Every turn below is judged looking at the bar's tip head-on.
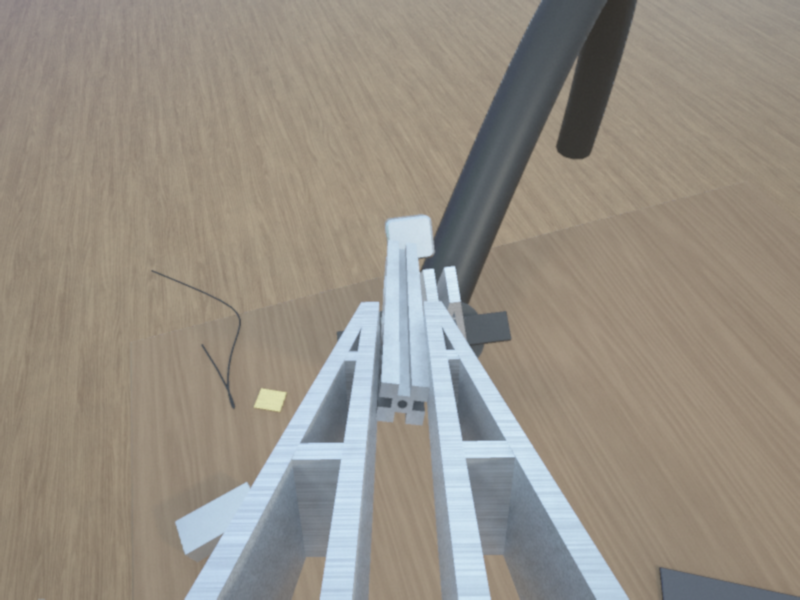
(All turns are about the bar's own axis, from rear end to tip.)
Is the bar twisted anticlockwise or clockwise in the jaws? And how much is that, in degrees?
9° anticlockwise
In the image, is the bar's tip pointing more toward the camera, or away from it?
Away
